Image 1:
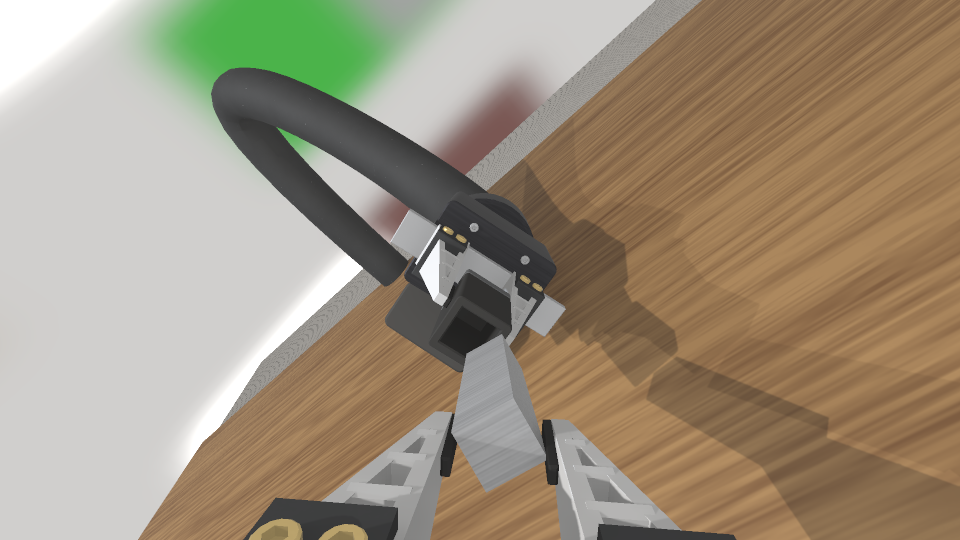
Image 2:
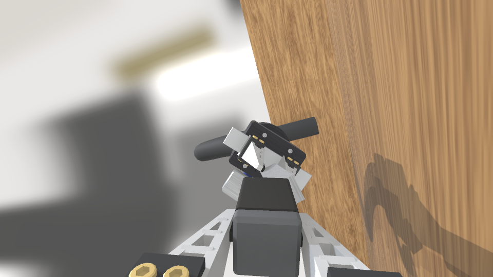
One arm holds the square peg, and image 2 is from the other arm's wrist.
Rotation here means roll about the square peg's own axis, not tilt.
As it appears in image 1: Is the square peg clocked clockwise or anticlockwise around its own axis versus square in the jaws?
anticlockwise
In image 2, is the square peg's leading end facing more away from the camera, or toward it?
toward
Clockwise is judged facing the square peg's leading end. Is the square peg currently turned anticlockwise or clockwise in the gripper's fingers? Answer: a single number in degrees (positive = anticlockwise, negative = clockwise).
-32
